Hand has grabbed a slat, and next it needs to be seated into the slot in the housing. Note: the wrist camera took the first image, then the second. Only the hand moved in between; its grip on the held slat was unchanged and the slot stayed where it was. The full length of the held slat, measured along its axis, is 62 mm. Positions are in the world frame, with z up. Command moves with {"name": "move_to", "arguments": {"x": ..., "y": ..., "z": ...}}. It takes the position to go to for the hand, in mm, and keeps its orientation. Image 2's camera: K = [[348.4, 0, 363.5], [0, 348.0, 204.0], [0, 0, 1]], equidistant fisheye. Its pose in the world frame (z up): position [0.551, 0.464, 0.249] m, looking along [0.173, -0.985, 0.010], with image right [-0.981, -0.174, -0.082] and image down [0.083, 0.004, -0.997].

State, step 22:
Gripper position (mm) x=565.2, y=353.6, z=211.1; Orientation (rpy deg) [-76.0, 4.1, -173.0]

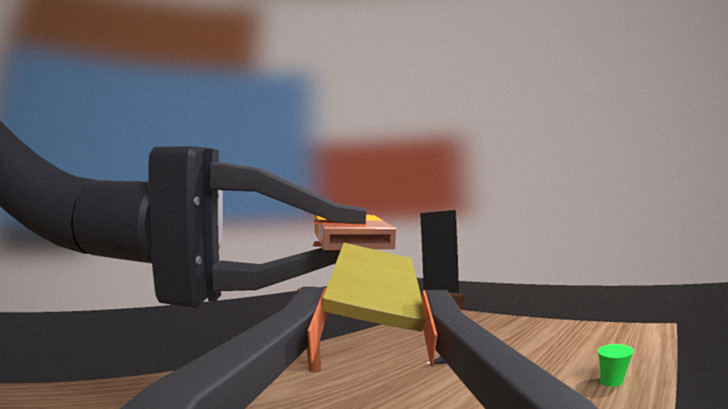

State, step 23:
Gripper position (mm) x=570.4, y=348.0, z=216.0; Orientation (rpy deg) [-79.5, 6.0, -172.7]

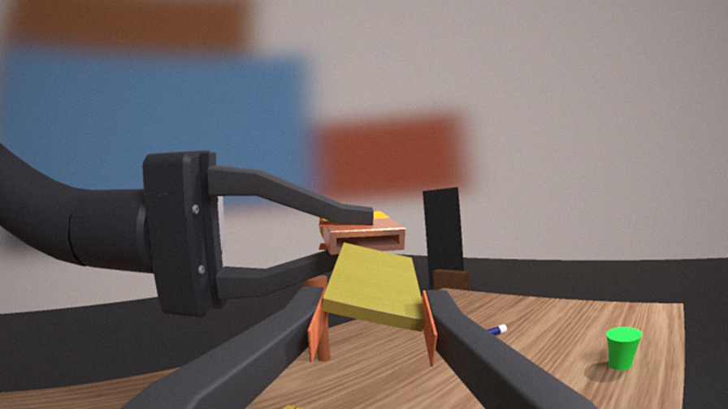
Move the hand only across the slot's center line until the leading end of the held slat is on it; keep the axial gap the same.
{"name": "move_to", "arguments": {"x": 570.1, "y": 348.4, "z": 218.2}}
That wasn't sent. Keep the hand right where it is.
{"name": "move_to", "arguments": {"x": 570.4, "y": 348.0, "z": 216.0}}
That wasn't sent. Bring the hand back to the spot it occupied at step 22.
{"name": "move_to", "arguments": {"x": 565.2, "y": 353.6, "z": 211.1}}
